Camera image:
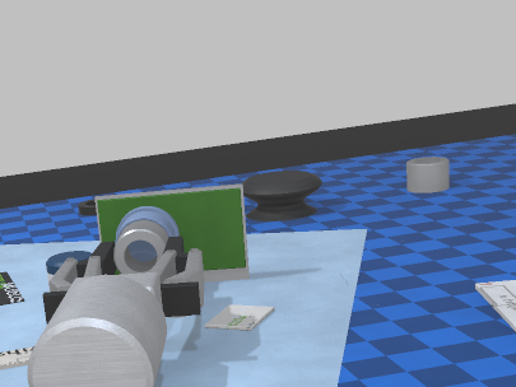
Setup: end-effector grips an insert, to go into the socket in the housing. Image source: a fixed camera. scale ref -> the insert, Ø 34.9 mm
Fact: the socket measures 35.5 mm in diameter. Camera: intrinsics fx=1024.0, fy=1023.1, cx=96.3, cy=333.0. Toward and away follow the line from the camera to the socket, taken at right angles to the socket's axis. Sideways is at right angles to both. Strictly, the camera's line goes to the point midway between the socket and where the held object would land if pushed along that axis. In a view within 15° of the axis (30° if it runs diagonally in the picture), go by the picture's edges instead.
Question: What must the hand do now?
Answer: It's lined up and straight, so slide it straight in.
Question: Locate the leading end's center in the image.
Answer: (144, 246)
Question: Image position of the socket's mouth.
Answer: (144, 246)
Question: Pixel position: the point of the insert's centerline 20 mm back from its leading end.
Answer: (141, 254)
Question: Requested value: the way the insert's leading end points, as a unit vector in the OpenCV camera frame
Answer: [0.14, -0.33, 0.93]
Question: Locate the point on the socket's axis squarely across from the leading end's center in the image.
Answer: (144, 246)
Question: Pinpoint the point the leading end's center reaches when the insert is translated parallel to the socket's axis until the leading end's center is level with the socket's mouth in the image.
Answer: (144, 246)
